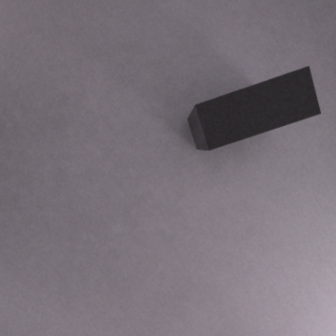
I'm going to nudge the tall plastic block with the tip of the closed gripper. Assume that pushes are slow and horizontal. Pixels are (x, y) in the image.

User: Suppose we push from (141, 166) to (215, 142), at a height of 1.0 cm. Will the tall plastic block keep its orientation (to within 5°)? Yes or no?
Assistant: No
